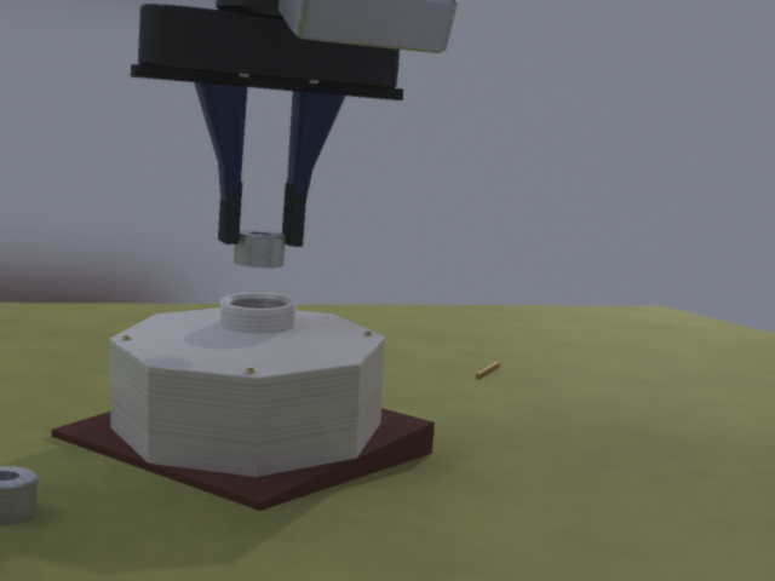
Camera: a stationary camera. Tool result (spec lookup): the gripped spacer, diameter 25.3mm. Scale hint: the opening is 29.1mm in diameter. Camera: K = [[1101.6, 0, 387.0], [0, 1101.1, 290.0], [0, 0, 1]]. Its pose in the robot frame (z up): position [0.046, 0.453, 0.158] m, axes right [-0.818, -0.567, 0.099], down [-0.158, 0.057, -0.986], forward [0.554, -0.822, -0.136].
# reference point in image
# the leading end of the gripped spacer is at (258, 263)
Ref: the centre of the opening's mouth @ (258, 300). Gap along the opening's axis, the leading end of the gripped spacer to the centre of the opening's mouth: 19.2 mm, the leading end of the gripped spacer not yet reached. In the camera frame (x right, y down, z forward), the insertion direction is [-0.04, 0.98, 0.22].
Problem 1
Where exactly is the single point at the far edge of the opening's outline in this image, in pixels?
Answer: (258, 294)
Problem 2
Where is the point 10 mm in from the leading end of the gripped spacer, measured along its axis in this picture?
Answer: (260, 244)
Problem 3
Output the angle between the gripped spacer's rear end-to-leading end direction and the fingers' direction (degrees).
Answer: 0
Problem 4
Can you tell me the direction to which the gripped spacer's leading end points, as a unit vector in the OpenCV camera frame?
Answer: [-0.08, 0.98, 0.16]
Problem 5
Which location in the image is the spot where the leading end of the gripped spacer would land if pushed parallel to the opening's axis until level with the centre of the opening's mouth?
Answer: (258, 300)
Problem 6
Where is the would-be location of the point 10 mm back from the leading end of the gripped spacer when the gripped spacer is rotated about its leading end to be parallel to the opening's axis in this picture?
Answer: (259, 244)
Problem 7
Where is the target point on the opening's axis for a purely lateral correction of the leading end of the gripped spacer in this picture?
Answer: (258, 263)
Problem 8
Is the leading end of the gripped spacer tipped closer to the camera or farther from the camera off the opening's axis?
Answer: closer
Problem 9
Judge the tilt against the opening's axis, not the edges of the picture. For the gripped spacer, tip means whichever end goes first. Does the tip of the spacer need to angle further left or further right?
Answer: Further right
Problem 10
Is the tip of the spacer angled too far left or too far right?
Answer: Too far left
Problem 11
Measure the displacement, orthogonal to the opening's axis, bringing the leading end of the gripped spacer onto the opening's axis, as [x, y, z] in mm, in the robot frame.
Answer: [0.0, -0.1, 0.0]
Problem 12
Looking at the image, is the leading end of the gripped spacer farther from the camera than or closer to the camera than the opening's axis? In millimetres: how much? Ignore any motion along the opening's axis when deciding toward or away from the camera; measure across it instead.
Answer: Unclear from this view: probably between 10.0 mm closer and 2.0 mm farther. I'd look again from closer, or from another side.
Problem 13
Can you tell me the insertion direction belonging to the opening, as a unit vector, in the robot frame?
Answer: [0.00, -0.10, -1.00]
